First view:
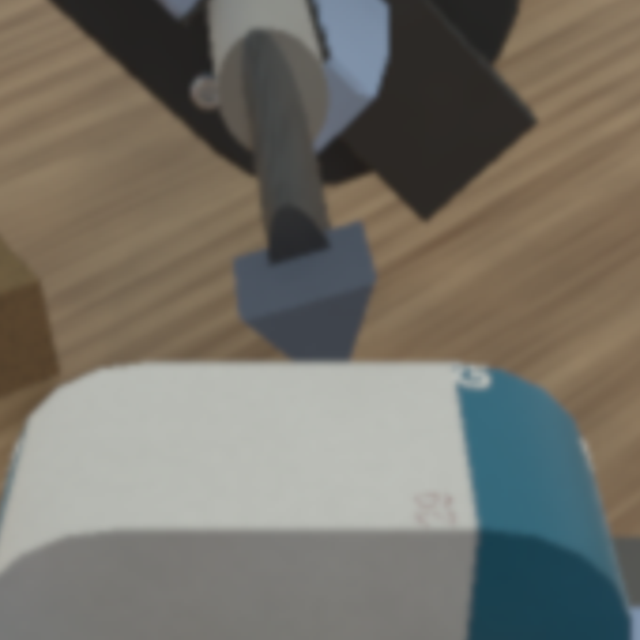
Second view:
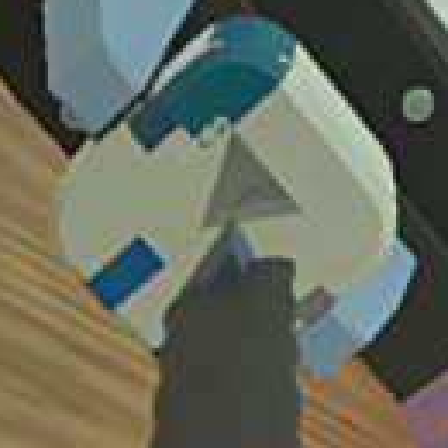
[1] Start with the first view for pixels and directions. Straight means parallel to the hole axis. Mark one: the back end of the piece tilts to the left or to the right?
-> left
